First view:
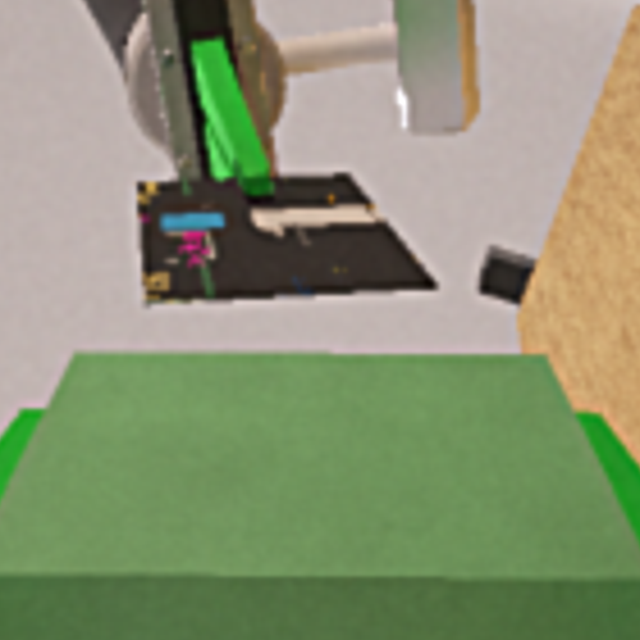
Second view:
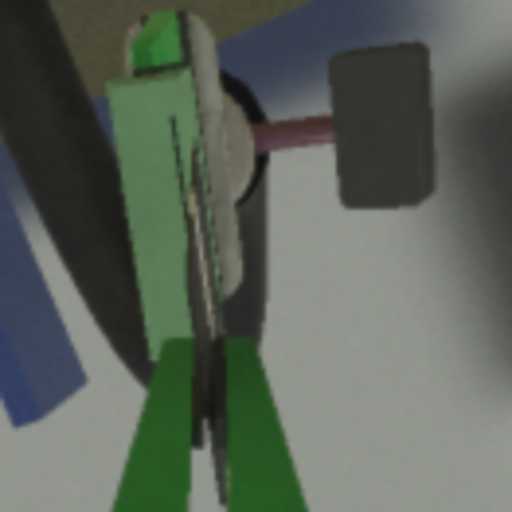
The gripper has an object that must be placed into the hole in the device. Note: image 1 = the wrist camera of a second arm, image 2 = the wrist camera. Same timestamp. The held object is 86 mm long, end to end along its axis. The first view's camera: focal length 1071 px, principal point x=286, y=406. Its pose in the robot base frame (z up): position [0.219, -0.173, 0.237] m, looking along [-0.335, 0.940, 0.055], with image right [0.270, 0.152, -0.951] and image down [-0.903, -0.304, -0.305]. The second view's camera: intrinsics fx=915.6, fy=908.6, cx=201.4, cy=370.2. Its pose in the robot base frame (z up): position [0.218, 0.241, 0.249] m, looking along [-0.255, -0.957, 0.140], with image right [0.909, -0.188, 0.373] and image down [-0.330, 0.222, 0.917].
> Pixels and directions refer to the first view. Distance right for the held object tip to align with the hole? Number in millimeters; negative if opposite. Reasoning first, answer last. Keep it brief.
Tip at x=294, y=295, hole at x=315, y=372
Gap along the axis ≈ 20.3 mm
Pushed straight in, it lands at x=292, y=338
Its miss has a component of 23.9 px left
Scale that way ≈ 6.05 px/mm
Offset = 23.9 / 6.05 = 4.0 mm
Answer: 4.0
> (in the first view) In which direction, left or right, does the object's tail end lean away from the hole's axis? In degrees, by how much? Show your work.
Tip at x=294, y=295
50 mm back along its center line: x=260, y=218
If it were straight, that would be at x=297, y=216
The difference has a component of 36.6 px left
At about 4.49 px/mm, that's 36.6 / 4.49 = 8.2 mm
Its tail end leans asin(8.2 / 50) = 9° that way, so its tip points right
Answer: 9° left
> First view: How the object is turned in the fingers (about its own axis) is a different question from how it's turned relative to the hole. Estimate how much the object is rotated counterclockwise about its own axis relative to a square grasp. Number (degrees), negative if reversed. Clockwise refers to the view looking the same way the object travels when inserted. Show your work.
Across its tip, its midline runs from x=151, y=303 to x=431, y=287
Square in the fingers, that would run from x=154, y=320 to x=431, y=270
So it's rolled about 7° counterclockwise
Answer: 7
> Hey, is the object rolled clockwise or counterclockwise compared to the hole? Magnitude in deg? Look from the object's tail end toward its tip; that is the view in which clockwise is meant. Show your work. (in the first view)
Across its tip, its midline runs from x=151, y=303 to x=431, y=287
Matched to the hole, that would run from x=151, y=302 to x=431, y=288
So it's rolled about 0°
Answer: 0°
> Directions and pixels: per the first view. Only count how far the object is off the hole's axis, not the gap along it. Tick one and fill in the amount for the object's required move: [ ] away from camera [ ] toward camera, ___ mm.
Away from camera, 6.0 mm
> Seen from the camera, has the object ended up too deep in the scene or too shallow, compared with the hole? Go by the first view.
Too shallow
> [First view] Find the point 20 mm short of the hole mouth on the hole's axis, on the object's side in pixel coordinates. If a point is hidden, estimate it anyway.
x=315, y=327
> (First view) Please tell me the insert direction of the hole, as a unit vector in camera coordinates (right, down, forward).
[-0.02, 0.45, -0.89]
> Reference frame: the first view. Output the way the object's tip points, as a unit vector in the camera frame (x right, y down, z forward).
[0.14, 0.44, -0.89]
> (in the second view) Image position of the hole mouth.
x=186, y=218
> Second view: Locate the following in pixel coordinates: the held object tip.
x=209, y=244
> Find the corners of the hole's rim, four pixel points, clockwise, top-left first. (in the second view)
x=170, y=119, x=175, y=119, x=201, y=310, x=197, y=310
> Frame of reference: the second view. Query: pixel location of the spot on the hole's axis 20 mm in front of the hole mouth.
x=183, y=232
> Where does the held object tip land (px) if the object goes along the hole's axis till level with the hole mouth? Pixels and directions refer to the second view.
x=211, y=229
